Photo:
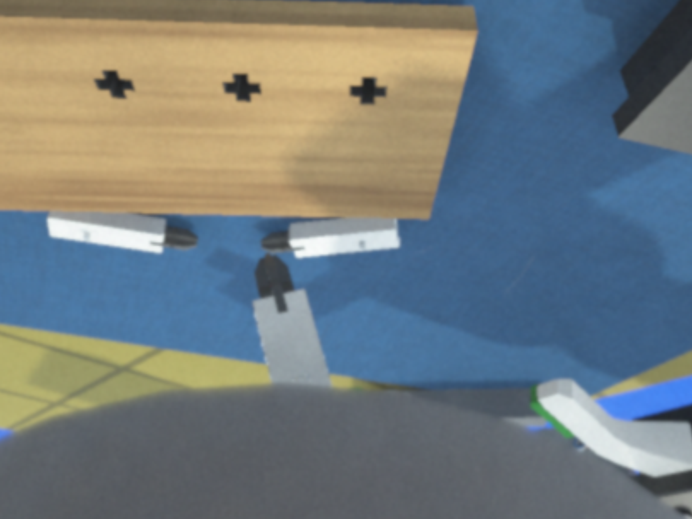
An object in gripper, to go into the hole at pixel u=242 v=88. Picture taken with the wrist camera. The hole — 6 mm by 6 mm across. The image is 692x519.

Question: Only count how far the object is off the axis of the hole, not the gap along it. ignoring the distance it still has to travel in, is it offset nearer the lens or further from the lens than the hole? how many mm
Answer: further from the lens, 6.9 mm
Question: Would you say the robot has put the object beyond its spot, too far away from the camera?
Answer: Yes
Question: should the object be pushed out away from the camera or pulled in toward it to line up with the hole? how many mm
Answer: pulled in toward the camera, 6.9 mm
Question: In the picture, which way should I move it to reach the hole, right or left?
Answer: left
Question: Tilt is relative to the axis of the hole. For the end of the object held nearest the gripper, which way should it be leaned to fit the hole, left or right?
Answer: left
